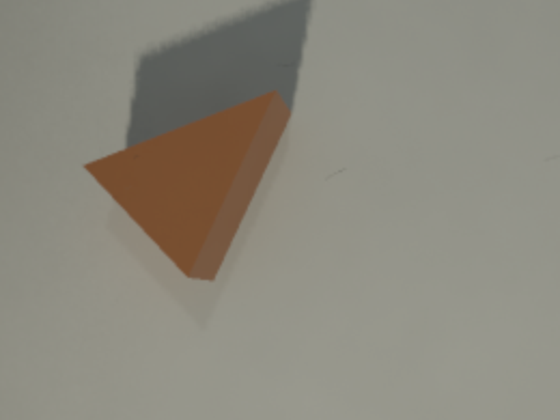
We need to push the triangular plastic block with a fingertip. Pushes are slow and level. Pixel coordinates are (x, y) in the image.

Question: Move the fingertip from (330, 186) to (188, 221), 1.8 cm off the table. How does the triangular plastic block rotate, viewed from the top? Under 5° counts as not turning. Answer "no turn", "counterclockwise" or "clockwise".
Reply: clockwise

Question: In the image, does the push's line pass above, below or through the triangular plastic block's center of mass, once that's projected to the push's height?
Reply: Below it

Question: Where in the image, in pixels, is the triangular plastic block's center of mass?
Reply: (196, 184)

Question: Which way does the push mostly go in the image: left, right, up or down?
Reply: left
